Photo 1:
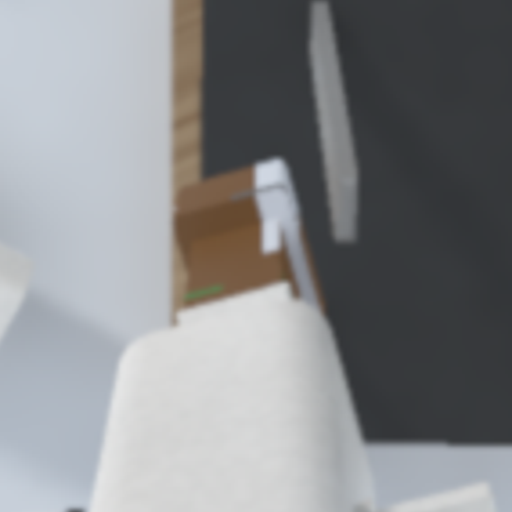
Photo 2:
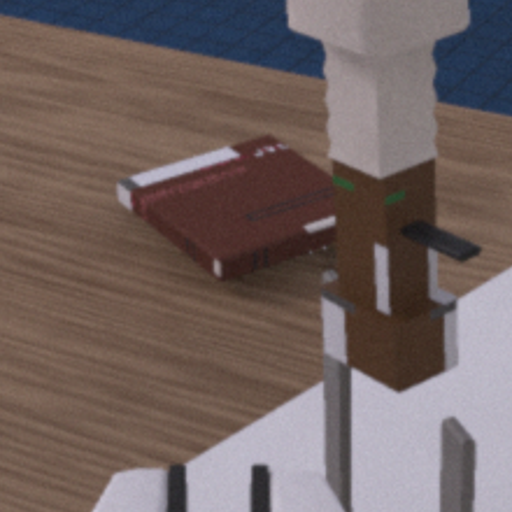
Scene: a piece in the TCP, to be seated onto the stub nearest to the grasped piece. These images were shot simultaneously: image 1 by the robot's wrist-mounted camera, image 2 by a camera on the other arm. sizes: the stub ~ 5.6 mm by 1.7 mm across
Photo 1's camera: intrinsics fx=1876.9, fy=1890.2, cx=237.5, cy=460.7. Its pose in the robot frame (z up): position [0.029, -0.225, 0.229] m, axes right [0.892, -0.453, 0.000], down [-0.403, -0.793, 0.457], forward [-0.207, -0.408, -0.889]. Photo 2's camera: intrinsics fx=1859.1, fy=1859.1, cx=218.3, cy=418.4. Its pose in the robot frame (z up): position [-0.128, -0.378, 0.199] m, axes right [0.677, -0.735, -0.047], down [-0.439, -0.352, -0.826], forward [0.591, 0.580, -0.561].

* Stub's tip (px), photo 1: x=346, y=211
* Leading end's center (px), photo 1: x=251, y=248
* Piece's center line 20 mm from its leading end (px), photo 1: x=249, y=334
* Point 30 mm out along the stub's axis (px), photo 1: x=368, y=358
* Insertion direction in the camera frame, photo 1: [0.00, -0.46, 0.89]
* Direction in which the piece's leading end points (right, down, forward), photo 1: [0.01, -0.40, 0.92]
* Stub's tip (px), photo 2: x=458, y=428
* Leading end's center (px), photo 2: x=390, y=360
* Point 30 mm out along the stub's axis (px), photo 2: x=466, y=189
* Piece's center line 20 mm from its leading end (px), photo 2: x=384, y=191
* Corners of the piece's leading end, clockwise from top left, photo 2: x=322, y=353, x=383, y=326, x=460, y=366, x=398, y=395
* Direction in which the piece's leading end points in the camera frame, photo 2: [0.08, 0.86, 0.51]
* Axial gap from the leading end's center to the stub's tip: 10.8 mm
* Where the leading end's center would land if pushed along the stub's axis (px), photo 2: x=390, y=441
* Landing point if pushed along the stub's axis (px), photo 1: x=250, y=202
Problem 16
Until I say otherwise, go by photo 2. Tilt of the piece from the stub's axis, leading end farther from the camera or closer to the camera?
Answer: Closer
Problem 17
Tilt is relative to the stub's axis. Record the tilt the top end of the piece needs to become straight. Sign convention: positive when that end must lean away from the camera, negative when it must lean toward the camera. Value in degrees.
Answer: -3°
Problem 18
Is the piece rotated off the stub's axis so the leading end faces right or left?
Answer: Right
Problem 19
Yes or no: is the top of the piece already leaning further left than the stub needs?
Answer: yes
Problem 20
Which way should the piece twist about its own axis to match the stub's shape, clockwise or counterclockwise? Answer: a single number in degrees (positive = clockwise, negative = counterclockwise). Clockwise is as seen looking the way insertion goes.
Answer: 17
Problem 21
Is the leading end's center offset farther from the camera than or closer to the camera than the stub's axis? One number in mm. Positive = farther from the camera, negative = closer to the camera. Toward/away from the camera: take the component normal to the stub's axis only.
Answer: -2.9
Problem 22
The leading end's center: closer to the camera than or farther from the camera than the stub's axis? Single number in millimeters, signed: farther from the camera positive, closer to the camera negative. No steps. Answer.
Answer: -2.9
